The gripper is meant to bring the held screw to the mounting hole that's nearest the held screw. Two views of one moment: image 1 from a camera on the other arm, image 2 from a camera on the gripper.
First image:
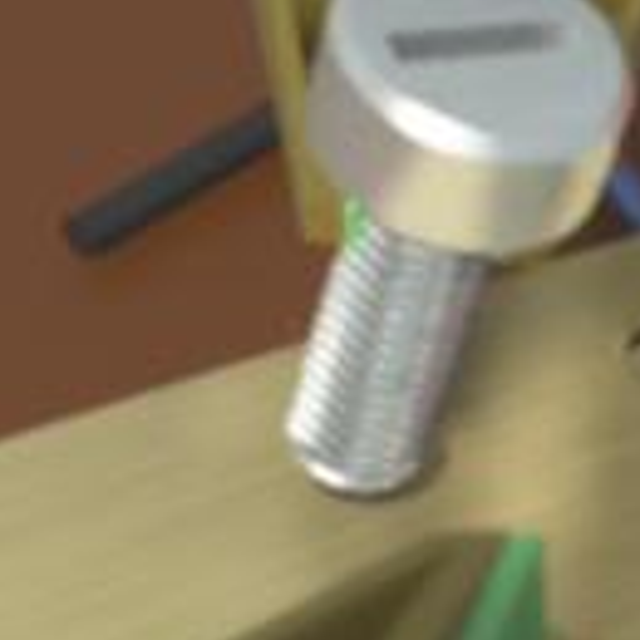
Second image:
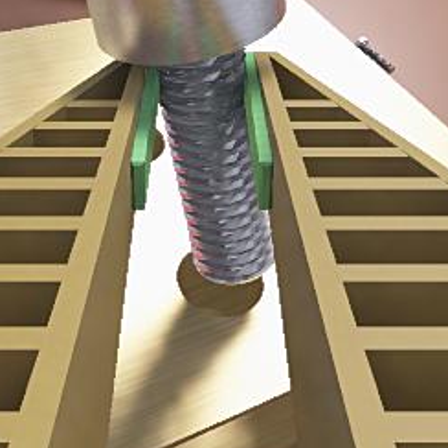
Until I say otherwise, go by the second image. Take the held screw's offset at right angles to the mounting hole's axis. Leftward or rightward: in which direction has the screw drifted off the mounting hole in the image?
Rightward
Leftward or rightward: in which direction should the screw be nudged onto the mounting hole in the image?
Leftward
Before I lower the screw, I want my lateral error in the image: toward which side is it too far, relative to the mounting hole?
The right.
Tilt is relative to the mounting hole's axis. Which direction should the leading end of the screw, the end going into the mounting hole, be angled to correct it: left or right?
left
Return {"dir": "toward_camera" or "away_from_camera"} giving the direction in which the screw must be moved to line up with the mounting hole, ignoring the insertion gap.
{"dir": "toward_camera"}
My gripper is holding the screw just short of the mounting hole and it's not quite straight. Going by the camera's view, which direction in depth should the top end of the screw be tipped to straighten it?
Toward the camera
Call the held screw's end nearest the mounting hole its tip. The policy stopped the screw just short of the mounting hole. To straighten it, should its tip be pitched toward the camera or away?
Its tip should be pitched away from the camera.
